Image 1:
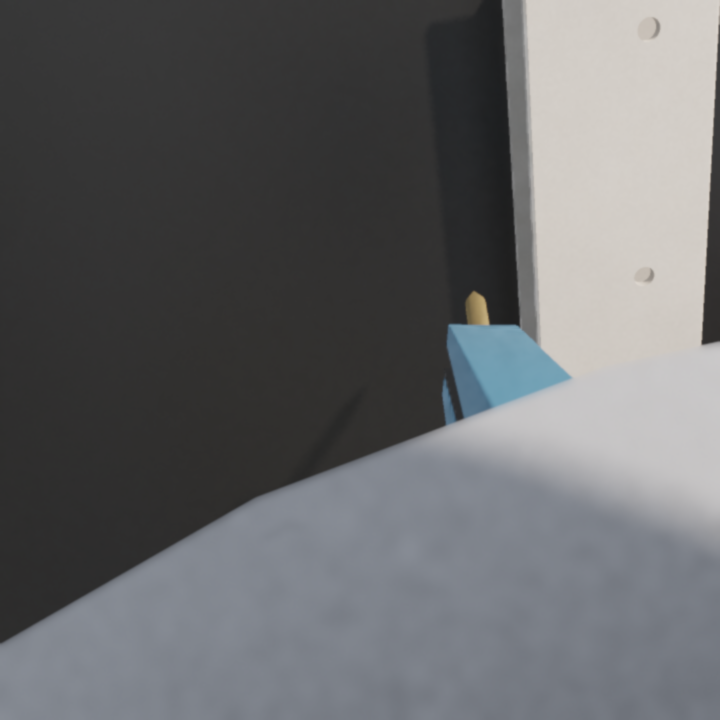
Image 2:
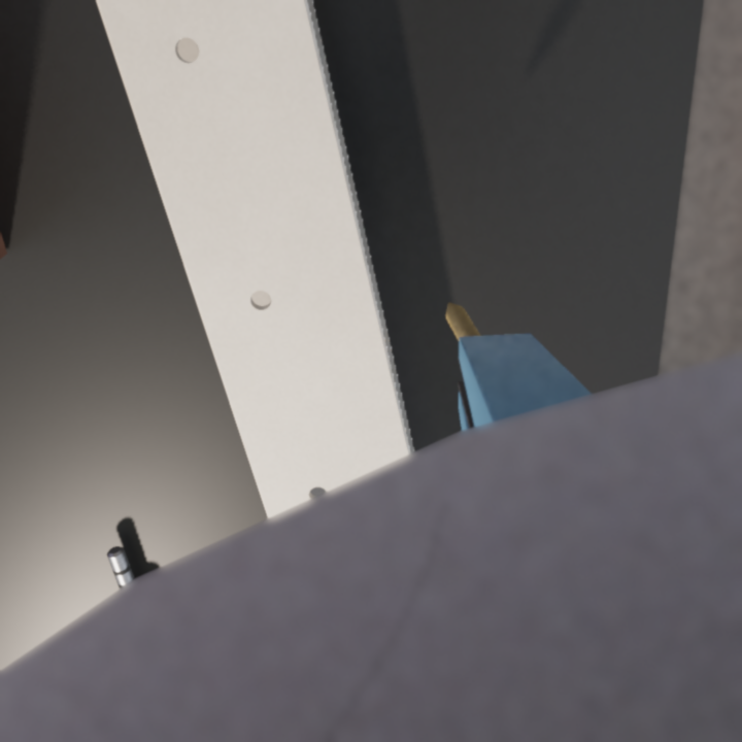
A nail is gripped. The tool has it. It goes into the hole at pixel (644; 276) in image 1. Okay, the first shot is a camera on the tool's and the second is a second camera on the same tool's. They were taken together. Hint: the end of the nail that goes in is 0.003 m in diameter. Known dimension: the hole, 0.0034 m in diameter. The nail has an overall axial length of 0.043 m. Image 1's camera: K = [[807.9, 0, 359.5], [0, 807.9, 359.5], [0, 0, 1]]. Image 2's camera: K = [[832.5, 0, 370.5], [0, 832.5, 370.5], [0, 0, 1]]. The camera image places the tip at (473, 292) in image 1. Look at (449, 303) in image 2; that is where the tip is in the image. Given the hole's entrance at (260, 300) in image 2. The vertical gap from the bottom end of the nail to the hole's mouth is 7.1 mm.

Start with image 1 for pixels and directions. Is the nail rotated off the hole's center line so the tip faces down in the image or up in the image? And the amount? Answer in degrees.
0.0°
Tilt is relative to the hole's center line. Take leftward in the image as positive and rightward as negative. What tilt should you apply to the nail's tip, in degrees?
5.6°
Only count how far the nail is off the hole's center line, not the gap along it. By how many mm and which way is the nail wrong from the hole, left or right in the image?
29.4 mm left
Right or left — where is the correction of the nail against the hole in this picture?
Right
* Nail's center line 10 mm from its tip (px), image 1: (477, 317)
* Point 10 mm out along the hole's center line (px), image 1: (666, 299)
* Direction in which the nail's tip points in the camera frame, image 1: [0.07, -0.44, 0.89]
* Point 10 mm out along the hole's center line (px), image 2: (254, 325)
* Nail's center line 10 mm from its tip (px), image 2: (464, 329)
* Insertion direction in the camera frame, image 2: [-0.03, -0.44, 0.90]
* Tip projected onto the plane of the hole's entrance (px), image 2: (444, 287)
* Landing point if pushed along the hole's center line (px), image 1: (467, 276)
